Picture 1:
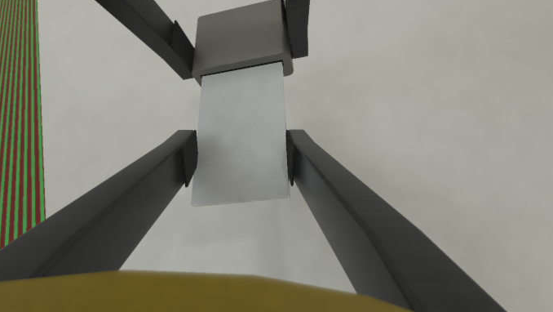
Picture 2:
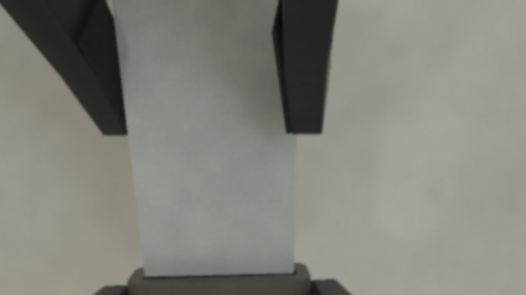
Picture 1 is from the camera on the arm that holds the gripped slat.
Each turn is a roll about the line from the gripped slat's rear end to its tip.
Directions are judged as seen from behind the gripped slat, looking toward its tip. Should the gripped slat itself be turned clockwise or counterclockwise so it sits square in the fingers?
Clockwise
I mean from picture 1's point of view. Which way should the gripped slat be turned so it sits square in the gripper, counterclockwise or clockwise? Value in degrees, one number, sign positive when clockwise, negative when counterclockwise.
16
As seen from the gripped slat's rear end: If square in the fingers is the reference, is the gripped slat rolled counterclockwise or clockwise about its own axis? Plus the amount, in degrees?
Counterclockwise, 16°
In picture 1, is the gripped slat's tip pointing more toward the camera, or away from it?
Away
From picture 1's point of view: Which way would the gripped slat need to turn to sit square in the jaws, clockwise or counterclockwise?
Clockwise
